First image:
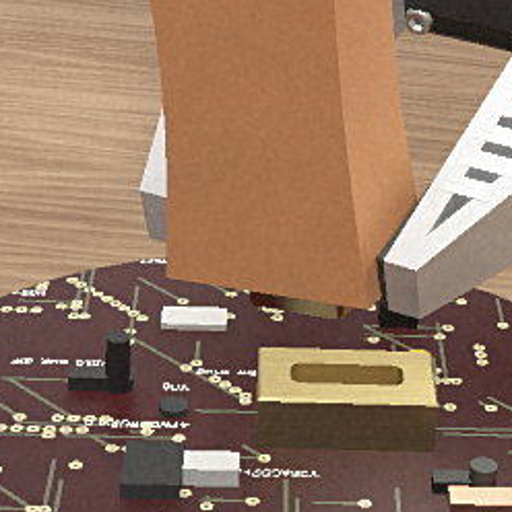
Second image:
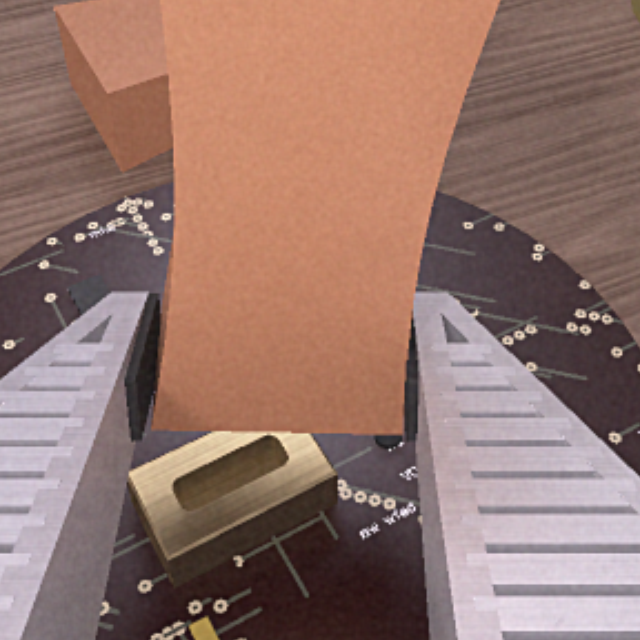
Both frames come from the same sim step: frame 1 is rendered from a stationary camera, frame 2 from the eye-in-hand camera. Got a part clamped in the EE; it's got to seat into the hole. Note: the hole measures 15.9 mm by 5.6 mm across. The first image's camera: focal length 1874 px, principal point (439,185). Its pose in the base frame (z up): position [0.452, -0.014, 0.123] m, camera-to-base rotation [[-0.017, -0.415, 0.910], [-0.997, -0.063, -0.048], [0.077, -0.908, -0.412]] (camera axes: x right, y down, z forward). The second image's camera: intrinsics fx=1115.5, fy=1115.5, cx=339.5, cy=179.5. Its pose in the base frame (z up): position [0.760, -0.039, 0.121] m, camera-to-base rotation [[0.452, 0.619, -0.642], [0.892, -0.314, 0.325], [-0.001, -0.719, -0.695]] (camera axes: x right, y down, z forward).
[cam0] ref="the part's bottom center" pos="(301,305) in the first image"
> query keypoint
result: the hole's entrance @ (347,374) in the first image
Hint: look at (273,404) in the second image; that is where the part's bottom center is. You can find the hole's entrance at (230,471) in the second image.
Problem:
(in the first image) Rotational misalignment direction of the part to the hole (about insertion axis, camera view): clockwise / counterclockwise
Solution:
clockwise
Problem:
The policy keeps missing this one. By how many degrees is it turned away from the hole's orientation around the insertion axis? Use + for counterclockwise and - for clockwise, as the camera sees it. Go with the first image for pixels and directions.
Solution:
-27°
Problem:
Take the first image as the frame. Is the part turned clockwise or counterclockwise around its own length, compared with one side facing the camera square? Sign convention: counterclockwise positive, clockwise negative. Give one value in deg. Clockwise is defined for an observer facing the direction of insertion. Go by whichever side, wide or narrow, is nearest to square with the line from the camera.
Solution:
-29
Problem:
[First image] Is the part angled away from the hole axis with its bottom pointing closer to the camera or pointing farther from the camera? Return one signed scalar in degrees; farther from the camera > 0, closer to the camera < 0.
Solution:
1
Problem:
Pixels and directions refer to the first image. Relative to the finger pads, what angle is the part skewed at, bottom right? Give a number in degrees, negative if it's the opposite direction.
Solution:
6
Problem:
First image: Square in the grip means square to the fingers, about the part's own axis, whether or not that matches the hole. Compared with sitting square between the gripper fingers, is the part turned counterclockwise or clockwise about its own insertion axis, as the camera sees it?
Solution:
Counterclockwise
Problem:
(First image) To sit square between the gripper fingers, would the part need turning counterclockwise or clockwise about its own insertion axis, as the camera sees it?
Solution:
Clockwise
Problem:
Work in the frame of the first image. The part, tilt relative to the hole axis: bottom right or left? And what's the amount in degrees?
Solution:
right, 7°
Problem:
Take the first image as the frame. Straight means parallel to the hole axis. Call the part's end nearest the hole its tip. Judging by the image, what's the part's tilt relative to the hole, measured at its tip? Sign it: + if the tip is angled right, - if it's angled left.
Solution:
7°
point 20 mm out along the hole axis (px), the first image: (355,247)
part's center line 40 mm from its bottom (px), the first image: (275,35)
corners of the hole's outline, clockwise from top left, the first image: (290,362), (402,365), (404,385), (290,382)
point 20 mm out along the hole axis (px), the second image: (219,383)
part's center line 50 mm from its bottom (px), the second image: (308,93)
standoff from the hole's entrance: 11 mm
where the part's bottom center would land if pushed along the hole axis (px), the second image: (276,450)
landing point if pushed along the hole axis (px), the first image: (298,372)
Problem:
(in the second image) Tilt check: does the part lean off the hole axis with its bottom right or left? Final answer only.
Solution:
left
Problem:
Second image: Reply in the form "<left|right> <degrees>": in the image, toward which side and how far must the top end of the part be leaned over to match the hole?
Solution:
left 7
